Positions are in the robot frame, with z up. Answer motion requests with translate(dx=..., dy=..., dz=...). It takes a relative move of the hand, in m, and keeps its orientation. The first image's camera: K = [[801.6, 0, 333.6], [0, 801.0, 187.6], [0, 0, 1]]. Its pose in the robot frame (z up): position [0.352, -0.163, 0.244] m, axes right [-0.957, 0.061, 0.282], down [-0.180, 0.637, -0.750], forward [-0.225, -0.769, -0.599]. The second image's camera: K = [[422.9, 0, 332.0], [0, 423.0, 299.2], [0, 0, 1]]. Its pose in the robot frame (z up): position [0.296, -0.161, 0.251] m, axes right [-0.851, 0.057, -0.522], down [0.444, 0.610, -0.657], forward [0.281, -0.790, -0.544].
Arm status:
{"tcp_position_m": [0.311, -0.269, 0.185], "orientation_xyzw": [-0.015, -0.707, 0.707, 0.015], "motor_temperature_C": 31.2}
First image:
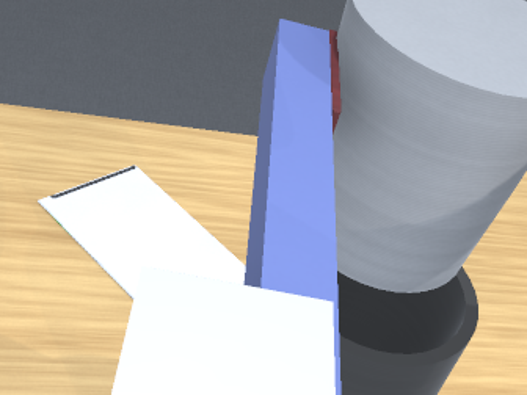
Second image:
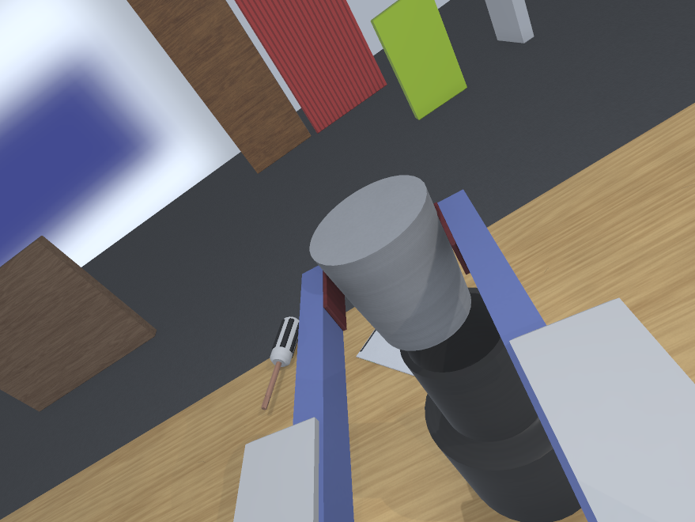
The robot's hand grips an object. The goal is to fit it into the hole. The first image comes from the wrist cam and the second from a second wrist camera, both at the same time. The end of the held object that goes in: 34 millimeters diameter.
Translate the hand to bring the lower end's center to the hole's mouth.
translate(dx=-0.005, dy=-0.001, dz=-0.014)
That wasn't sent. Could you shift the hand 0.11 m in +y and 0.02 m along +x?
translate(dx=0.020, dy=0.110, dz=0.000)
